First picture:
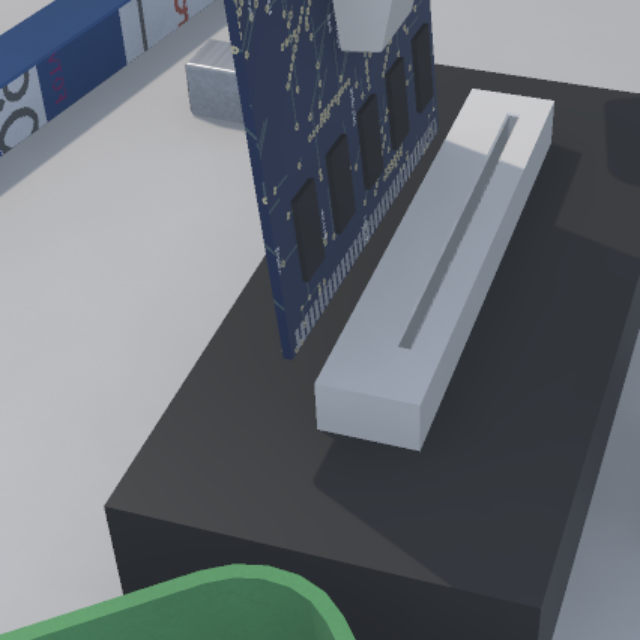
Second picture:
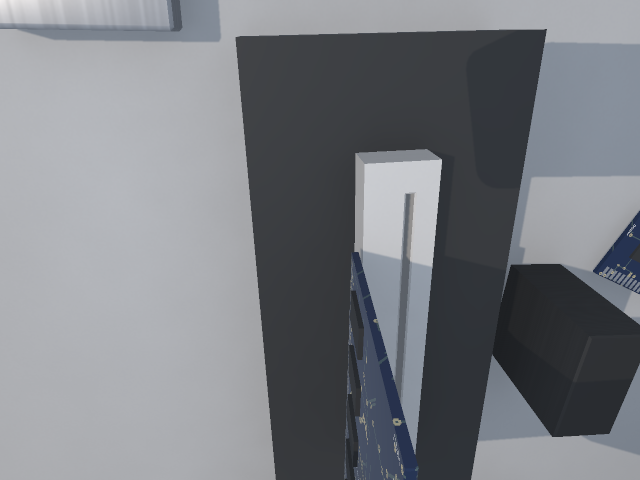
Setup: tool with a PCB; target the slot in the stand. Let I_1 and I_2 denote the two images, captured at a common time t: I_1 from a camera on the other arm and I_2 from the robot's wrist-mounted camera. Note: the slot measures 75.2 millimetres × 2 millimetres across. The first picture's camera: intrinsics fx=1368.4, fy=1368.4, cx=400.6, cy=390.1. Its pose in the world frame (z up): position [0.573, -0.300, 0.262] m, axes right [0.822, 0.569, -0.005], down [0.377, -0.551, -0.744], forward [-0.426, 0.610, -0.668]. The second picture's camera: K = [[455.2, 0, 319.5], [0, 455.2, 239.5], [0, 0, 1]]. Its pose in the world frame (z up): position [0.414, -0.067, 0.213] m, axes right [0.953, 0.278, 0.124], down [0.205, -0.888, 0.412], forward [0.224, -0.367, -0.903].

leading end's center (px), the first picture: [369, 232]
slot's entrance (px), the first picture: [464, 217]
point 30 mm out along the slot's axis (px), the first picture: [469, 67]
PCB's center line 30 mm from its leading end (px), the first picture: [352, 75]
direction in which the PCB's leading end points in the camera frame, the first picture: [0.08, 0.78, 0.62]
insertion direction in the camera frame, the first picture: [0.00, 0.74, 0.67]
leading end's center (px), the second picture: [350, 382]
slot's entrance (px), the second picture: [401, 332]
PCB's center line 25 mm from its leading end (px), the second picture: [361, 462]
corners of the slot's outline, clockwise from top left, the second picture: [406, 200], [414, 199], [398, 435], [392, 435]
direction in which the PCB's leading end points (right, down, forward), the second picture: [-0.04, -0.39, 0.92]
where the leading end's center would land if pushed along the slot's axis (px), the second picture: [348, 376]
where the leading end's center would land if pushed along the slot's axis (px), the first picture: [370, 243]
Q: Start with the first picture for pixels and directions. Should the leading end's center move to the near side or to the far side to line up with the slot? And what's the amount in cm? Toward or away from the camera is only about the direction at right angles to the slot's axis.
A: far side, 0.80 cm
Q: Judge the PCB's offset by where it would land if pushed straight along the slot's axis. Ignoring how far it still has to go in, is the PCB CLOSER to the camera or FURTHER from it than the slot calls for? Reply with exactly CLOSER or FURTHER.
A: CLOSER
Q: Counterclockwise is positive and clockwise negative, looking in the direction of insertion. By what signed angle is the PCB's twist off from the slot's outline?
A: -1.6°
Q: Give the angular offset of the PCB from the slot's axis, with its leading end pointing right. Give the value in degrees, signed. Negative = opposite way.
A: 4.2
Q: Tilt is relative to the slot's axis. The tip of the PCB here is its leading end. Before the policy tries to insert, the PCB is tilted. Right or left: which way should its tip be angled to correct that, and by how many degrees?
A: Left, 4.2 degrees
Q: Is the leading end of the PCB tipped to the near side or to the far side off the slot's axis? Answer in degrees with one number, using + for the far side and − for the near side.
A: -3.1
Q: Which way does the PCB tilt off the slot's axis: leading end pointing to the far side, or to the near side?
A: near side
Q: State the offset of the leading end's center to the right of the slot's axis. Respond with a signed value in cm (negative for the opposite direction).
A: -1.69
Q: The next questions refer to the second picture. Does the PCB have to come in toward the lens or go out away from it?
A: in
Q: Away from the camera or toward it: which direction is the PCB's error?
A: Away from the camera.
